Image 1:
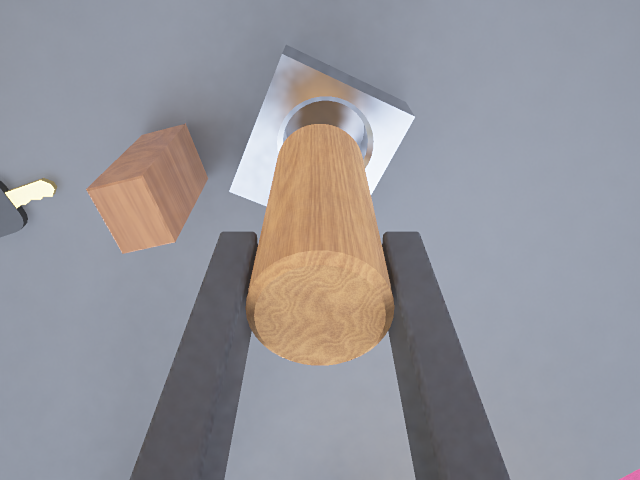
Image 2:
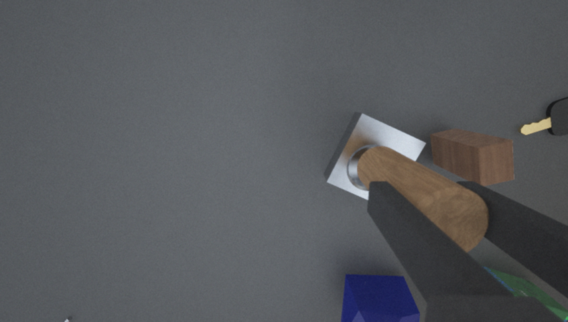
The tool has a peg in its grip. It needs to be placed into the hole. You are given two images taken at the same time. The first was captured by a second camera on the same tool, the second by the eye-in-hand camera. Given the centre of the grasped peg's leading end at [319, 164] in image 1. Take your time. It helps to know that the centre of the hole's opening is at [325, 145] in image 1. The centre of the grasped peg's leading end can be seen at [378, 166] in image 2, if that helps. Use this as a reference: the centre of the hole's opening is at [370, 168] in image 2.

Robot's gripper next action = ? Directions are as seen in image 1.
Move the peg 2.1 mm right and 3.7 mm towards the camera. Then slide it straight in.
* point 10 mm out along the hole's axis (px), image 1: [325, 155]
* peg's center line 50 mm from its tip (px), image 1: [319, 235]
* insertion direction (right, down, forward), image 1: [0.00, -0.52, 0.85]
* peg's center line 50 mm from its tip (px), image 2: [411, 194]
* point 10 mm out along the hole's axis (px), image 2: [375, 172]
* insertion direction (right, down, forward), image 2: [0.03, -0.25, 0.97]
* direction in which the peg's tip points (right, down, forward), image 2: [0.03, -0.25, 0.97]
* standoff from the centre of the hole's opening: 9.1 mm
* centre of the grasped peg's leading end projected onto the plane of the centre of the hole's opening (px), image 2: [374, 163]
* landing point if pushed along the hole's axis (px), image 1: [319, 155]
